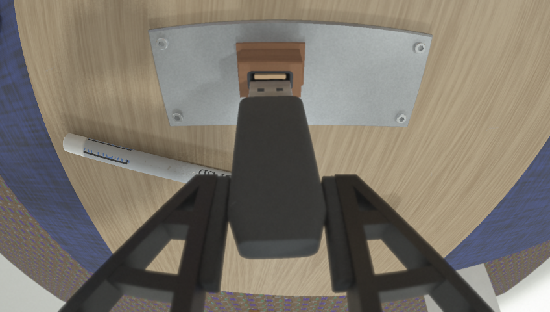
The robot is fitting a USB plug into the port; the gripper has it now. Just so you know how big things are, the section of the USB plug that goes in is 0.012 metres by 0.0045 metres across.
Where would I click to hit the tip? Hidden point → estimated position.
(269, 87)
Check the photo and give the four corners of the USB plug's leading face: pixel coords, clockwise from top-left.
(249, 81), (289, 80), (289, 93), (250, 94)
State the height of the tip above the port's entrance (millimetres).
3
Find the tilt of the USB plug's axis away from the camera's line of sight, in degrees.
28
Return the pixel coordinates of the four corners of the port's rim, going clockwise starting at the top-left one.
(249, 73), (290, 73), (289, 87), (250, 87)
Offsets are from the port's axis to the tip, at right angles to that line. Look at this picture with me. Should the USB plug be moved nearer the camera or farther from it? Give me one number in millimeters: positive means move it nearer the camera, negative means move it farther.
+1 mm
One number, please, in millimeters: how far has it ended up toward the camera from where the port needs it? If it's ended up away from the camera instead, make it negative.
-1 mm
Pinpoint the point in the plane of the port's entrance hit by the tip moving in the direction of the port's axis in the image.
(270, 83)
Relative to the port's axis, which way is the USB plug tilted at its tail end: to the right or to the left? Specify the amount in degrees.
3° right
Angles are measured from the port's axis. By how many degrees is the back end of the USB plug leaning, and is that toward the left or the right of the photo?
3°, toward the right.
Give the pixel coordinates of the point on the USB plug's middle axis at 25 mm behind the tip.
(272, 139)
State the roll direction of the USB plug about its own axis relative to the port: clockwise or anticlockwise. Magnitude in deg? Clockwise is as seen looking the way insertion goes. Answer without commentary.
0°
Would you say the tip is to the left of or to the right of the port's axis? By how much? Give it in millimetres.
0 mm
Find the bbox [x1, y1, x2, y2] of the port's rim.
[249, 73, 290, 87]
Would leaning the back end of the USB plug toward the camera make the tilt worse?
No
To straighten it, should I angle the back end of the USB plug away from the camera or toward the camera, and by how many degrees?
Toward the camera, 2 degrees
